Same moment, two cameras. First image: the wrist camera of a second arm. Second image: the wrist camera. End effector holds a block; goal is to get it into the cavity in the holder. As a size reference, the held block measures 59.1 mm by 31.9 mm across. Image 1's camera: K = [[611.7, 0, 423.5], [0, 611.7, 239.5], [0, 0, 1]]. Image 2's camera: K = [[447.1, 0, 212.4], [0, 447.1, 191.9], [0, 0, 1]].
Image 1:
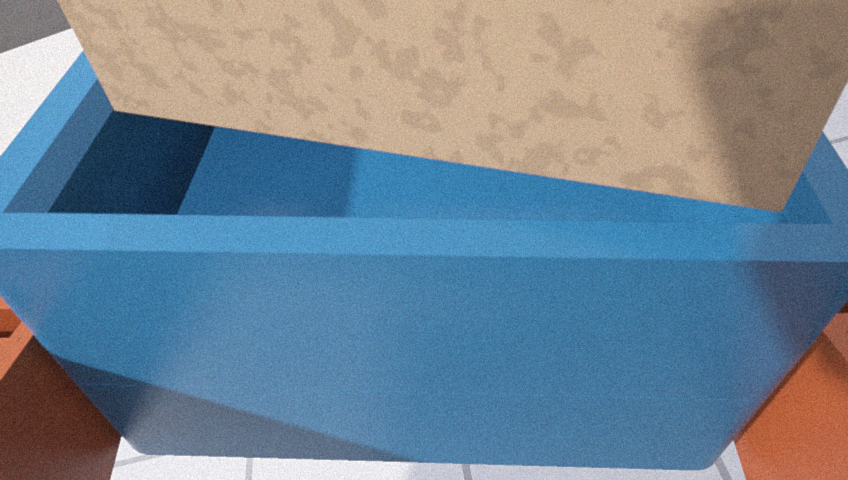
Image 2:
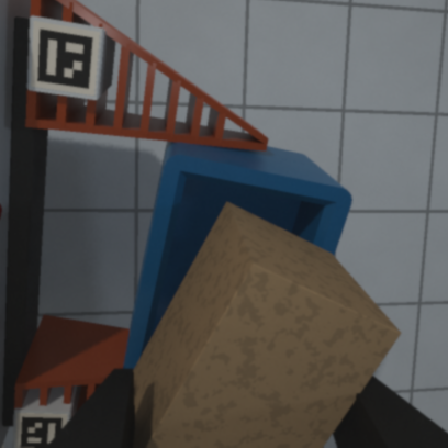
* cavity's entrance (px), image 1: (417, 77)
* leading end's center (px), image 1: (451, 57)
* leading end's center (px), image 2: (226, 319)
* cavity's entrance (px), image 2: (228, 303)
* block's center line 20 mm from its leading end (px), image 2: (236, 366)
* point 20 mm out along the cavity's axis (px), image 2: (238, 350)
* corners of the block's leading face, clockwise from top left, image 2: (226, 201), (331, 252), (225, 422), (125, 384)
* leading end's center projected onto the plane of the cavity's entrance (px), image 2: (225, 314)
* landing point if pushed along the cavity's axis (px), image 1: (451, 79)
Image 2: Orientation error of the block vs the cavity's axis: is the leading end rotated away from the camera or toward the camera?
away
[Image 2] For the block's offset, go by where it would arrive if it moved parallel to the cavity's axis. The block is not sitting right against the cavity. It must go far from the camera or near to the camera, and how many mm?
Near to the camera, by 3.2 mm.
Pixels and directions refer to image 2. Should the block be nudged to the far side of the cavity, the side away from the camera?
No
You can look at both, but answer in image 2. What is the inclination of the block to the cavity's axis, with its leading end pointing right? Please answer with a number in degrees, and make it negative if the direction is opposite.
-1
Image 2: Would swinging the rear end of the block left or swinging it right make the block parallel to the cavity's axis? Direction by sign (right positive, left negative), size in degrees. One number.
-1
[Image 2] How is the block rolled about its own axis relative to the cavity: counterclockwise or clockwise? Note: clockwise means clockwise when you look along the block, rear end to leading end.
clockwise
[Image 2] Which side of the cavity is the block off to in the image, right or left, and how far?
Left, 1.5 mm
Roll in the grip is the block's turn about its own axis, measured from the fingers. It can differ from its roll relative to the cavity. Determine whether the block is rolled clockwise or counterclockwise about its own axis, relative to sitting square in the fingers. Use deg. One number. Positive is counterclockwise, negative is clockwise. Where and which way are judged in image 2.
-27
